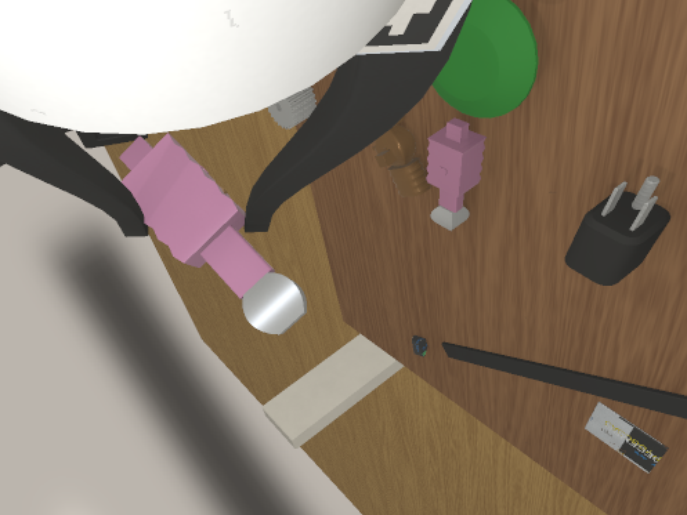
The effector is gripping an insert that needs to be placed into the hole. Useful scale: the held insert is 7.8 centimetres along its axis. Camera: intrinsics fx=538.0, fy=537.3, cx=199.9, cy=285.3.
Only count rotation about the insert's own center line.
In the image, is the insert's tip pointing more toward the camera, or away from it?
away
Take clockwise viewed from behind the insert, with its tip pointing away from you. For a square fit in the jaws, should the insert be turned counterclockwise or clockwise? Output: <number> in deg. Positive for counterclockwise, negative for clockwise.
-18
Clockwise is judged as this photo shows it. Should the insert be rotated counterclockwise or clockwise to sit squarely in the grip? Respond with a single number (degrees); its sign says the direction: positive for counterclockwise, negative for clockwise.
-18
